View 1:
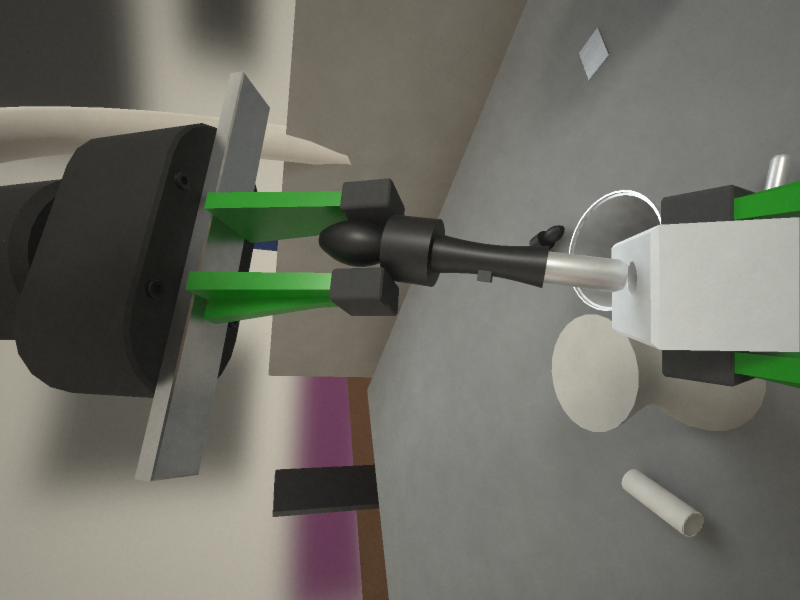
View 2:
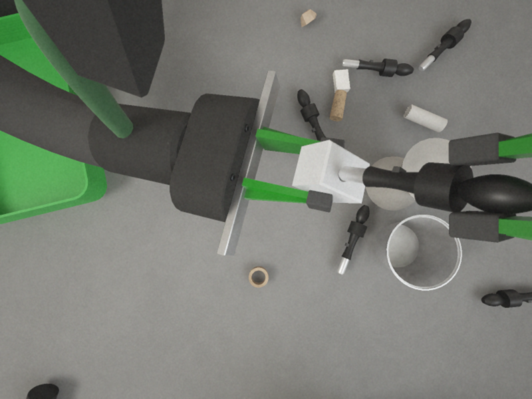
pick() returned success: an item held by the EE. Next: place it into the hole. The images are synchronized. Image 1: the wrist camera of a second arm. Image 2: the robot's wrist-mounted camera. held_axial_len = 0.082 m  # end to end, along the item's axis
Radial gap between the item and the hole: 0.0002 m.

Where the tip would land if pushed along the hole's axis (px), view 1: [635, 276]
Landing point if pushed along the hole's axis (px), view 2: [339, 173]
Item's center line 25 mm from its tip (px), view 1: [518, 263]
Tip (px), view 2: [342, 173]
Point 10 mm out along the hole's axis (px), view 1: [587, 279]
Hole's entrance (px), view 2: [343, 174]
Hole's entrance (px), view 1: [631, 278]
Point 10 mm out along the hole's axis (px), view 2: [357, 173]
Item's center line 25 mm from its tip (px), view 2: [381, 178]
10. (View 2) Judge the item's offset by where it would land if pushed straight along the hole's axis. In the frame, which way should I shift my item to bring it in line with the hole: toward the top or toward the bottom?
bottom
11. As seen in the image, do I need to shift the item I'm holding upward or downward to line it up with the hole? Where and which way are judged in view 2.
downward
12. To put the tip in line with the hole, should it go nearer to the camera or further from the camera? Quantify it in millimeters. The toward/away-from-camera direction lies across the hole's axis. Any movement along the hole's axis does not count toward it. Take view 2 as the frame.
3.4 mm further
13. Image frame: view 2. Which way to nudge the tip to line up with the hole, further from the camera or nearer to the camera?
Further
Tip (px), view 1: [624, 277]
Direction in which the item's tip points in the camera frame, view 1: [0.94, 0.16, -0.30]
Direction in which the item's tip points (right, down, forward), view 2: [-0.52, -0.18, 0.83]
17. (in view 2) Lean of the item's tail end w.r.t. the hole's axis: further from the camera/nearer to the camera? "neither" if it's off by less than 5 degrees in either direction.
neither
